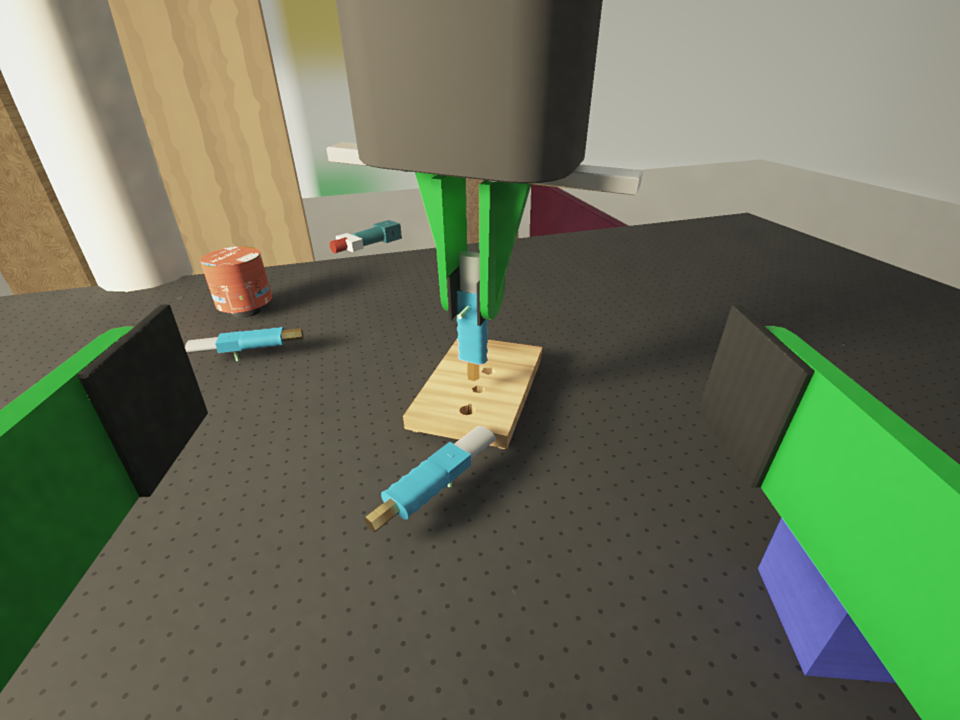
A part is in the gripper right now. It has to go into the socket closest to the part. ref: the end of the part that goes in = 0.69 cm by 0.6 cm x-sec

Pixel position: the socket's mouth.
(478, 389)

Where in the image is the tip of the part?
(473, 377)

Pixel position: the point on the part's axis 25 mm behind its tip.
(472, 334)

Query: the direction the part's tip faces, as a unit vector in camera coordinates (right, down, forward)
[0.01, 0.84, 0.55]

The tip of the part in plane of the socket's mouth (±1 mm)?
No

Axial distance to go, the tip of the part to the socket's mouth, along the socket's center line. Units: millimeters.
6.7 mm

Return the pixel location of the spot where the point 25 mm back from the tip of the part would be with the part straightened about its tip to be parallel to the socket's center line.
(472, 334)

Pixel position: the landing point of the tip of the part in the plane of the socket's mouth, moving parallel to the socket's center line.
(473, 388)

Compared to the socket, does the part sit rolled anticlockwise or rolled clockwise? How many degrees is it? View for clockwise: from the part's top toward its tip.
Unclear from this view: probably between 17° clockwise and 13° anticlockwise. I'd look again from closer, or from another side.

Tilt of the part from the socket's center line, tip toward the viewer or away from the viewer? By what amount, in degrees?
1° away

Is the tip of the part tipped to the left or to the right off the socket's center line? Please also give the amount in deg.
1° left

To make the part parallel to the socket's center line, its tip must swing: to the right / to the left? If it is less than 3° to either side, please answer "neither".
neither

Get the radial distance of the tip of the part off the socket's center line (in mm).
2.5
